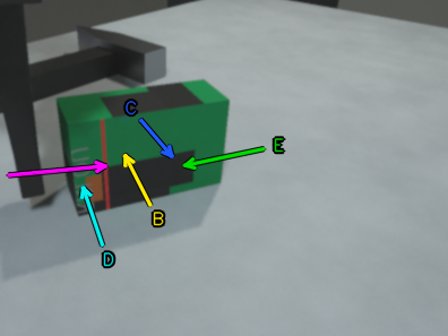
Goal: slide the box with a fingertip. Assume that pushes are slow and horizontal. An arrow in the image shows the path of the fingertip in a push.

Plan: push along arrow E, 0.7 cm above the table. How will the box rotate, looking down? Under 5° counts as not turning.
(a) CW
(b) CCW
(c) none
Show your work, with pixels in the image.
The push goes from (263, 148) to (185, 165).
In the image, it goes mostly left.
The center of mass is at (145, 143). Projected to the push's height, it's at (145, 173).
The push's line passes through the center of mass.
Pushing left, through the center of mass, slides it with almost no turn.
Answer: c
